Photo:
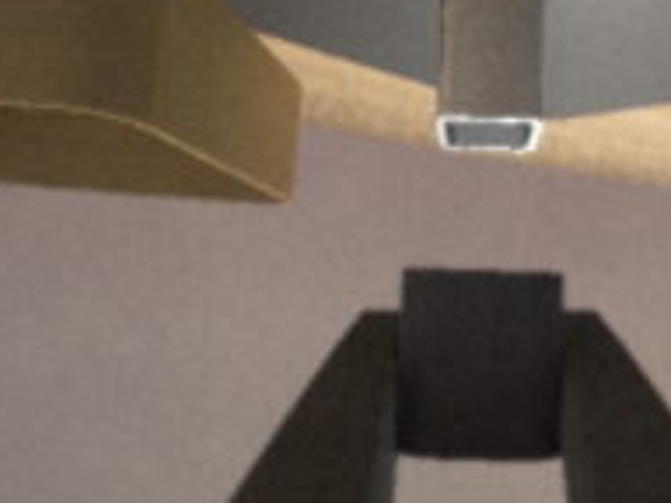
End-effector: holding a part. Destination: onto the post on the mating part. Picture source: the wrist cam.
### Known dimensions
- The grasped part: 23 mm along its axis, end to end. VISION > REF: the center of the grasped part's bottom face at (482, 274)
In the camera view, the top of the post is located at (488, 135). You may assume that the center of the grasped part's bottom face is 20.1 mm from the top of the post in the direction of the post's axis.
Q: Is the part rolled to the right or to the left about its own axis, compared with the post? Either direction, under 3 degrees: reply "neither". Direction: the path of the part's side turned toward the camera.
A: neither
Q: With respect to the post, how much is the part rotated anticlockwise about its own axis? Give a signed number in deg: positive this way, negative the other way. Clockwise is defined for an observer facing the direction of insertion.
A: 0
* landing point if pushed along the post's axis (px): (488, 131)
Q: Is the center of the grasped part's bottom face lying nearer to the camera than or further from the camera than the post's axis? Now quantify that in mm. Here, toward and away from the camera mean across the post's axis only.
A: Can't tell exactly from this view: probably between 8.0 mm nearer and 4.0 mm further. A closer look or another angle would help.
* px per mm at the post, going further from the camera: 1.4
